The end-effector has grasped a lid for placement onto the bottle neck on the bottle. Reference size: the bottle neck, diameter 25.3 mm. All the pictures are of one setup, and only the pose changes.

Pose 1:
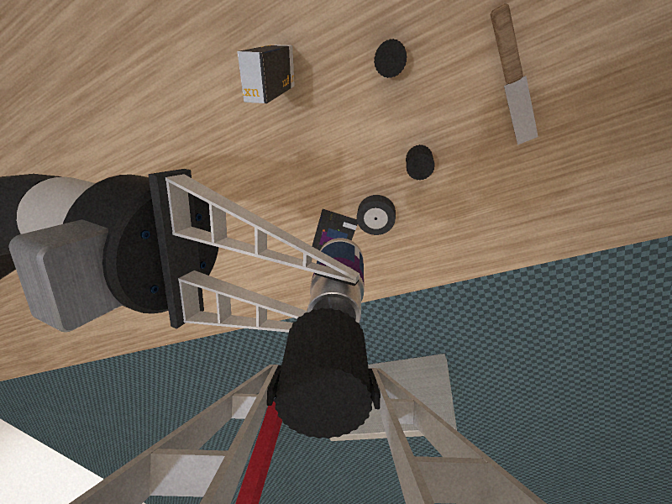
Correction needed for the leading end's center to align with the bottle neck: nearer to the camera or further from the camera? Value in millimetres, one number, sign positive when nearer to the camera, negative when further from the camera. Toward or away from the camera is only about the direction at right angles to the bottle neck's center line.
-0.9
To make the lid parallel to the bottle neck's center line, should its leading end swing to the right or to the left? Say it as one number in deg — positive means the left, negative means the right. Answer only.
-4
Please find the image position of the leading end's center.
(326, 340)
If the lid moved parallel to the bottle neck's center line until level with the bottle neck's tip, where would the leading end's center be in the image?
(329, 314)

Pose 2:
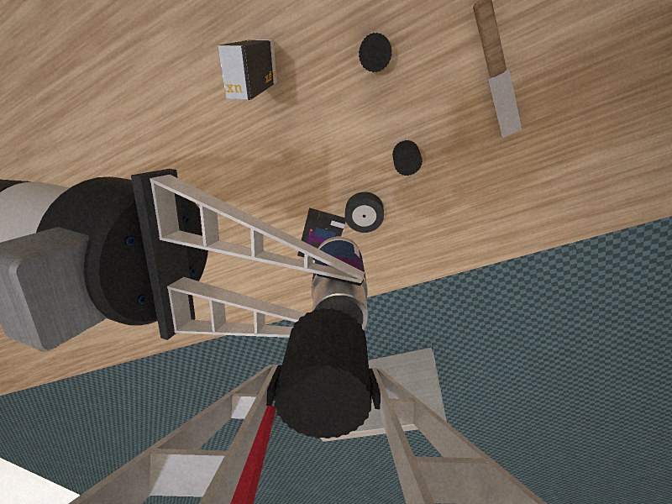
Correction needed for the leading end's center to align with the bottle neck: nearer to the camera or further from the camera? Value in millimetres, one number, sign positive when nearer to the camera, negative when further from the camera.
+2.6
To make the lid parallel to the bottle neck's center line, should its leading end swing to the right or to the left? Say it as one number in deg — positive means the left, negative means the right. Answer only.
+2
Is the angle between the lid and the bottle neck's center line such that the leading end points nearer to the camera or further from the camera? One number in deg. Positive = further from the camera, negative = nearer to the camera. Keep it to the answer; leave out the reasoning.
+1
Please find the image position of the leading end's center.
(327, 340)
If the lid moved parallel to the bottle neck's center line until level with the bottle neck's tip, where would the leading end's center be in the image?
(328, 323)

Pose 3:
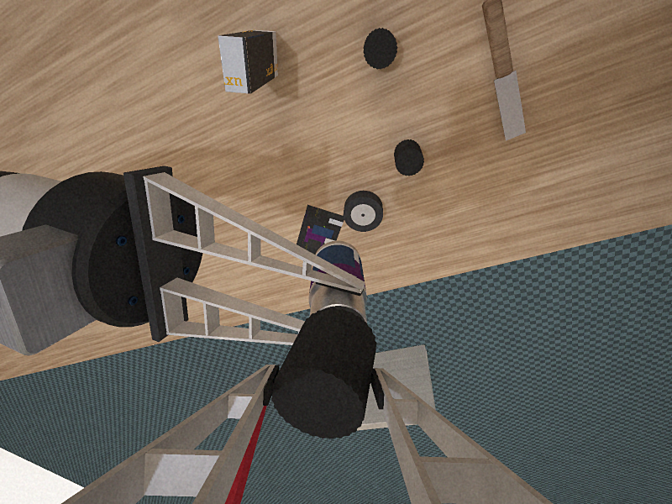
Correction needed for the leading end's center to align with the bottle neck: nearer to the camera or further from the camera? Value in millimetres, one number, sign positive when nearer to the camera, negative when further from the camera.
+0.1
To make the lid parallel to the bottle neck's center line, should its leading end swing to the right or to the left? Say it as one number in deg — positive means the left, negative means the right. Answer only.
+13
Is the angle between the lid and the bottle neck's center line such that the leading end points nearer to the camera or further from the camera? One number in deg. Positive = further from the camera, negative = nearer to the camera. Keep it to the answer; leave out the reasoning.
0
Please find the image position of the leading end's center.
(338, 340)
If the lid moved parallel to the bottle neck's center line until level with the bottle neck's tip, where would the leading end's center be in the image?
(338, 329)

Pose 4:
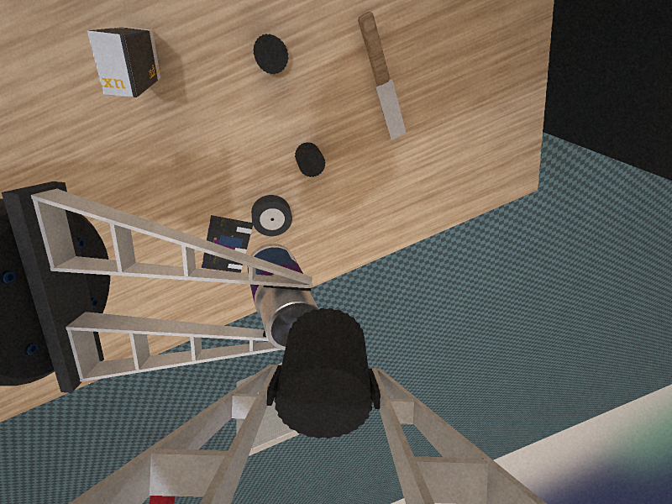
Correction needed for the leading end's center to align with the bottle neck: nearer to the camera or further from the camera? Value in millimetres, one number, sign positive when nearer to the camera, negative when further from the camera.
+3.2
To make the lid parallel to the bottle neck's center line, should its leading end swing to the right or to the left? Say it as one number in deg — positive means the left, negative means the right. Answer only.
+19
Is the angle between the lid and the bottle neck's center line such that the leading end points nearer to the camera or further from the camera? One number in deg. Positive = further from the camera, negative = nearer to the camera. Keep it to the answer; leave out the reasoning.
+6
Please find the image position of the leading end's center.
(326, 340)
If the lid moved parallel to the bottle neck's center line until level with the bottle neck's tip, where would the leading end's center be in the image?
(317, 323)

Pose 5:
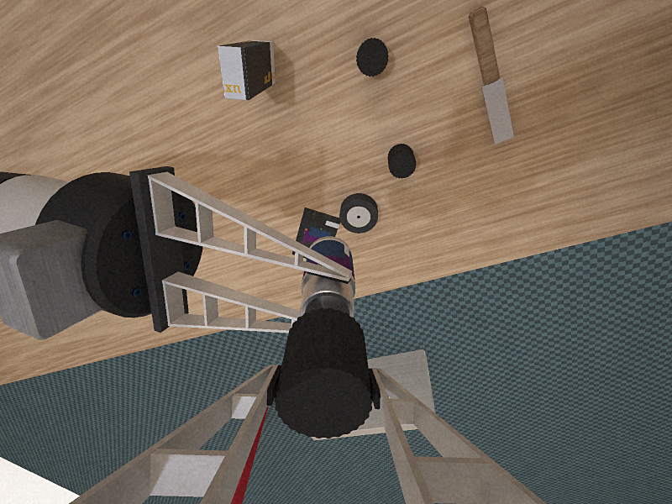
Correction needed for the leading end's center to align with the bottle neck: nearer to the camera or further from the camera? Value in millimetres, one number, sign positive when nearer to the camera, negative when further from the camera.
0.0
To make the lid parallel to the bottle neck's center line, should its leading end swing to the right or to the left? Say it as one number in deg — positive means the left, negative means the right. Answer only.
0
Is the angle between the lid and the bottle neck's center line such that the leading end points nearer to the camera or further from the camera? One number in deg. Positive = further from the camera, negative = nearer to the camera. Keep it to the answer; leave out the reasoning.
0
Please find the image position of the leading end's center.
(326, 340)
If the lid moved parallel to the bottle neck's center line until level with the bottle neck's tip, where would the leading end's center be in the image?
(327, 315)
